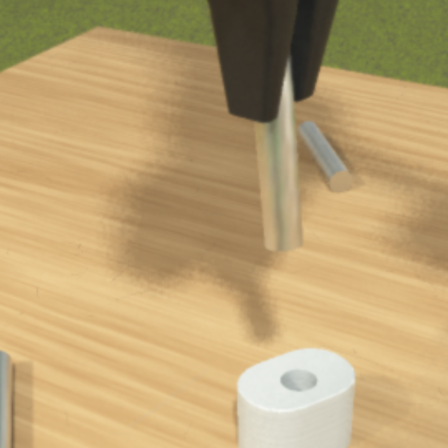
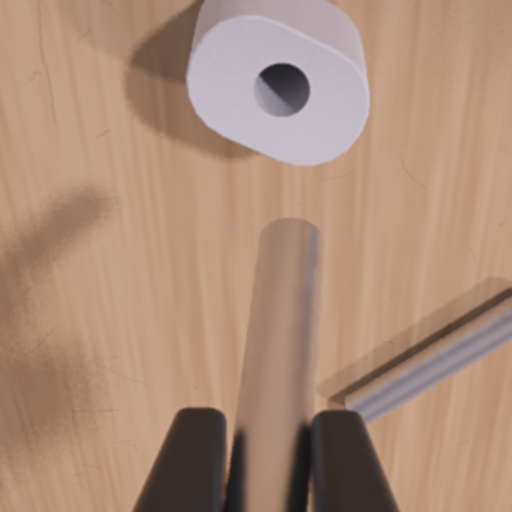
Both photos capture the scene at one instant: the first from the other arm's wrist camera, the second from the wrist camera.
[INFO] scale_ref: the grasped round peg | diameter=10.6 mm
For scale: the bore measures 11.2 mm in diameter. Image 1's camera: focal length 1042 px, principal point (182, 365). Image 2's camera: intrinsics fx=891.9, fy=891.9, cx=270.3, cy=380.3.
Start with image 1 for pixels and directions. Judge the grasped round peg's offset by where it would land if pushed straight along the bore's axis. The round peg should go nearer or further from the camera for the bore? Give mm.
Nearer, 1 mm.

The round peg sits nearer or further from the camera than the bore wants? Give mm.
Further, 1 mm.
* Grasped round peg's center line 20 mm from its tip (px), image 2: (282, 334)
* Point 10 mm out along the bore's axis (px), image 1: (299, 352)

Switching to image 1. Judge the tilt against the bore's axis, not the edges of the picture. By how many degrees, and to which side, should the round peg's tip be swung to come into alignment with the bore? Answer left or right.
5.3 degrees, left
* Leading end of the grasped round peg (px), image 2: (291, 242)
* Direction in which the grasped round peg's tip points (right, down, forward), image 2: [0.08, -0.77, 0.63]
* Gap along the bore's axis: 46 mm
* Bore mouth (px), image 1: (298, 380)
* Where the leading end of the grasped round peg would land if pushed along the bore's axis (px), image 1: (281, 378)
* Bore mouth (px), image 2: (281, 90)
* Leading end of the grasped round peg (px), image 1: (284, 244)
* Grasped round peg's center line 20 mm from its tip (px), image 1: (278, 174)
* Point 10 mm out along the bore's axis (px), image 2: (281, 113)

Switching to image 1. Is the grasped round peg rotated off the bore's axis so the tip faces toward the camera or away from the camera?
Toward

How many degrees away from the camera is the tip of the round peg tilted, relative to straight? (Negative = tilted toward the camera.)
-7.3°
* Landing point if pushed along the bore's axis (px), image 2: (291, 114)

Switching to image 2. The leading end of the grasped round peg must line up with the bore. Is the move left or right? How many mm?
2 mm left
